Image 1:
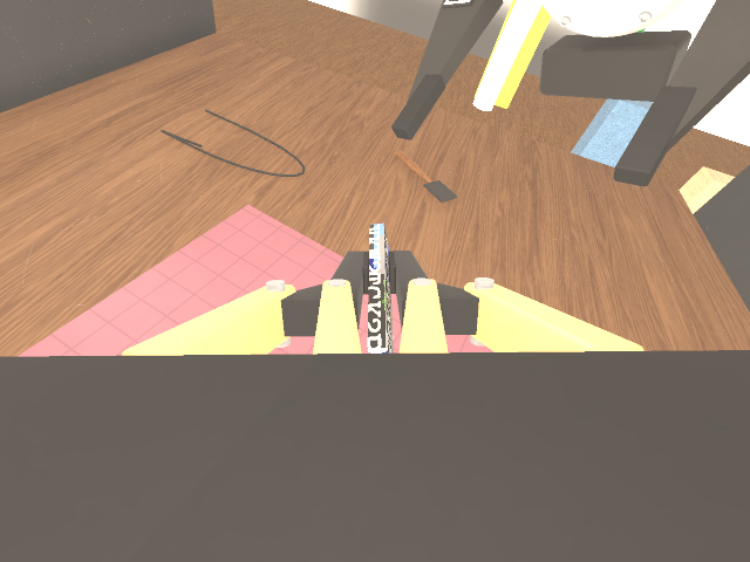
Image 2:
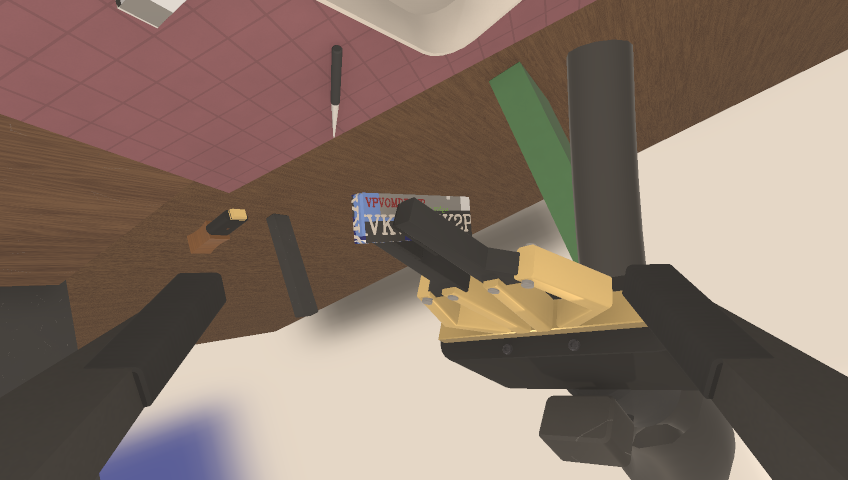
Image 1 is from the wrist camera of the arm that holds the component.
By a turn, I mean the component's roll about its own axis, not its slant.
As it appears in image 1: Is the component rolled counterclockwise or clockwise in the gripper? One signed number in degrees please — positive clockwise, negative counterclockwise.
-9
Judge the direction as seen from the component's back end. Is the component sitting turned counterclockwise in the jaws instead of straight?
yes
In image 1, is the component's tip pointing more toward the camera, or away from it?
away
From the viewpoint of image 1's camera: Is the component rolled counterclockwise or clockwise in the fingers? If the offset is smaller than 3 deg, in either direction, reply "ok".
counterclockwise
